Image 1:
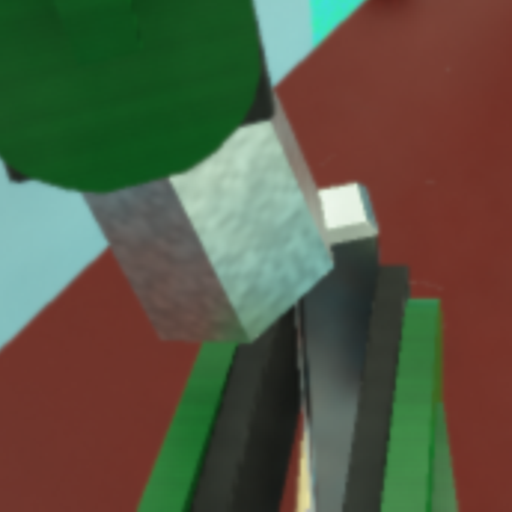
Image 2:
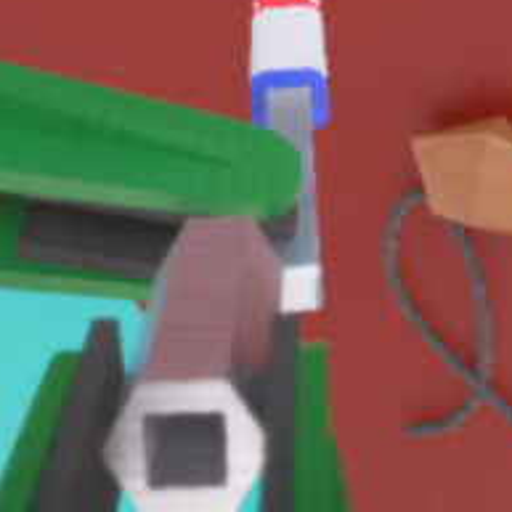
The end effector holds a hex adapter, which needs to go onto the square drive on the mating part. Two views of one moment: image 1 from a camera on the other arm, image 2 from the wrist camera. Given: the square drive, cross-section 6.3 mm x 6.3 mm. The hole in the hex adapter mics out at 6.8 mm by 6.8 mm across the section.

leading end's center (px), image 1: (247, 269)
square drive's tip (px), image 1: (331, 207)
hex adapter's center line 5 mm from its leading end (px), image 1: (221, 215)
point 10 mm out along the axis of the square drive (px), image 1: (324, 95)
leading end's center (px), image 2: (221, 268)
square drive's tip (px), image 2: (293, 294)
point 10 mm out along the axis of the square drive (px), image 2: (295, 372)
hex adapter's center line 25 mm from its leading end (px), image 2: (188, 436)
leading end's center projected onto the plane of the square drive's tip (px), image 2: (222, 254)
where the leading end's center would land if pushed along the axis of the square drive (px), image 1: (249, 292)

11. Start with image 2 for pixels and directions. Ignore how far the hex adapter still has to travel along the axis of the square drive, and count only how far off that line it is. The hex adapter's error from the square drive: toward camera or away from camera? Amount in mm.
Toward camera, 6 mm.

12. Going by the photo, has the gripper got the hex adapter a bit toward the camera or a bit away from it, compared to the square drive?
A bit toward the camera, 6 mm.

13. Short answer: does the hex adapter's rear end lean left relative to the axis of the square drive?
yes

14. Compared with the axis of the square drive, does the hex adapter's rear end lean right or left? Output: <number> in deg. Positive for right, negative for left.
-3.2

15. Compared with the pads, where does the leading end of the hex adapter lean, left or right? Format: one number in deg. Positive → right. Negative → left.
0.0

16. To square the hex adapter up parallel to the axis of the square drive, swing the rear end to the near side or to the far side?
far side

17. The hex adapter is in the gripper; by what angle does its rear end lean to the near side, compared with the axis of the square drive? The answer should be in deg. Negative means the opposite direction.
15.7

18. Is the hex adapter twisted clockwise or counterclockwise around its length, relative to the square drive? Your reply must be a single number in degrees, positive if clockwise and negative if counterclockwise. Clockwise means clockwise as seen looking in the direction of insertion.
1.4

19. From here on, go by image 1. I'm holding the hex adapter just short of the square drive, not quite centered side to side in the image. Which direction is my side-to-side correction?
Rightward.

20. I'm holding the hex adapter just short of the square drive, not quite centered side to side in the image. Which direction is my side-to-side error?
Leftward.
